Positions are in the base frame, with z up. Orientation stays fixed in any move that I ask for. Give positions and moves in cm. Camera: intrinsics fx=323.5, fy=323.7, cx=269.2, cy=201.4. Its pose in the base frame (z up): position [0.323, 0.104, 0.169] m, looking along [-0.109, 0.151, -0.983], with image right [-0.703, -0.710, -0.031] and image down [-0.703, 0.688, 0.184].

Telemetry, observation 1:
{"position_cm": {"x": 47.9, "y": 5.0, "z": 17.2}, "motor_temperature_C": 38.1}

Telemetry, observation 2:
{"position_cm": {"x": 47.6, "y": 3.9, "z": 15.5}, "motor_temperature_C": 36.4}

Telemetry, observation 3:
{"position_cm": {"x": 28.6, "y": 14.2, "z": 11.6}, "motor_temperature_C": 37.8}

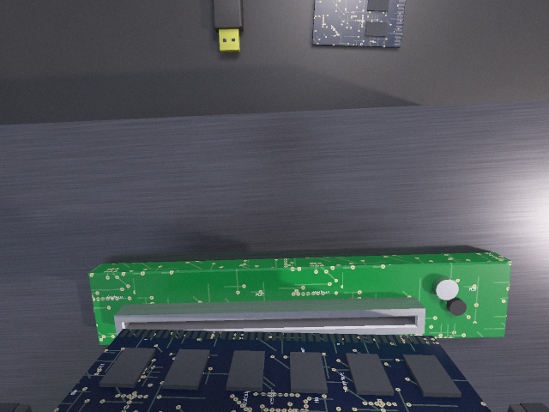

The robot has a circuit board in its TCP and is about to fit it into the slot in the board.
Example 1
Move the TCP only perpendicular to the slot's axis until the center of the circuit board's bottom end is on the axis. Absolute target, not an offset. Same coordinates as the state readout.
{"x": 28.7, "y": 14.4, "z": 11.6}

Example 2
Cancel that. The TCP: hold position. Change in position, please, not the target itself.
{"x": 0.0, "y": 0.0, "z": 0.0}

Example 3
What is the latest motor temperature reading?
37.8 C

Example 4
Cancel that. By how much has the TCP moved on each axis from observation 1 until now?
{"x": -19.3, "y": 9.2, "z": -5.6}
